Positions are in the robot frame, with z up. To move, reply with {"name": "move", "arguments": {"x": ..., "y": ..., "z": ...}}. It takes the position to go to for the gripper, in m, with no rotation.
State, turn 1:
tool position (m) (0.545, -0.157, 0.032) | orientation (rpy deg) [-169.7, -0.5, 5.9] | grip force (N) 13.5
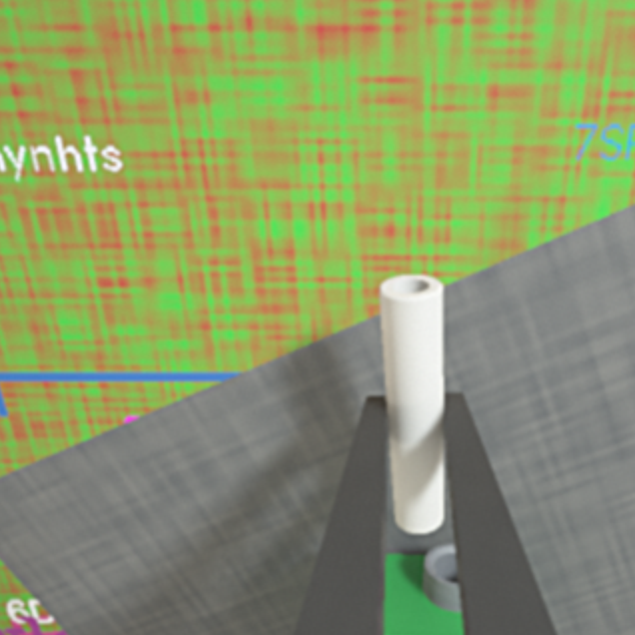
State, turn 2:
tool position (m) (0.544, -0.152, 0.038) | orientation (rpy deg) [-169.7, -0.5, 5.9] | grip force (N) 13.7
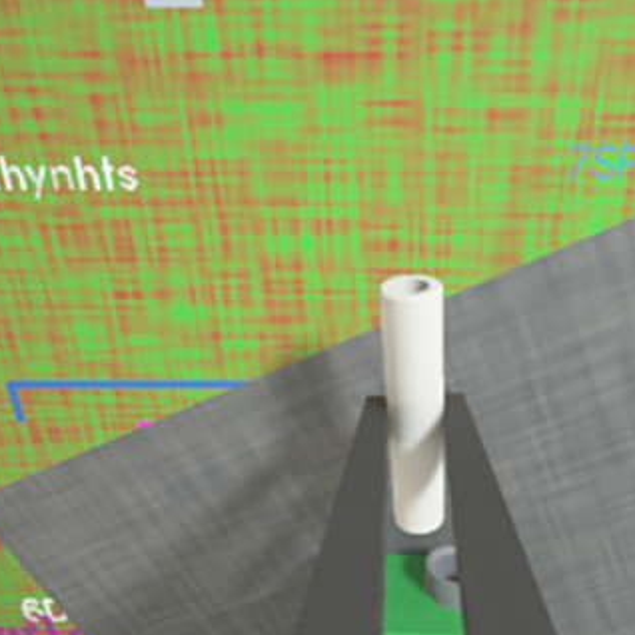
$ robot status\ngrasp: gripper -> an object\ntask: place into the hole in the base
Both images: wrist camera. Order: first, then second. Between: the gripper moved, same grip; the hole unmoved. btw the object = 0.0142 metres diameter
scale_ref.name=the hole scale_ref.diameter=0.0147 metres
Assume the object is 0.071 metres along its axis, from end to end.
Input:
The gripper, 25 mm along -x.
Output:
{"name": "move", "arguments": {"x": 0.519, "y": -0.152, "z": 0.038}}
